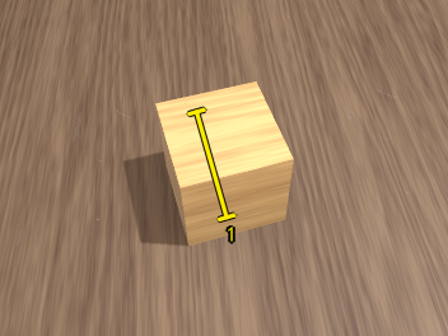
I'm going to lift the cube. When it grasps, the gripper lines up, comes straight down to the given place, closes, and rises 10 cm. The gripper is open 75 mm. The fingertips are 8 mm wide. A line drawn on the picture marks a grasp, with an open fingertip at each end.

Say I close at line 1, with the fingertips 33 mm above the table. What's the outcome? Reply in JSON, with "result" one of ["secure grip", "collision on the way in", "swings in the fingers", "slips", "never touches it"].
{"result": "secure grip"}
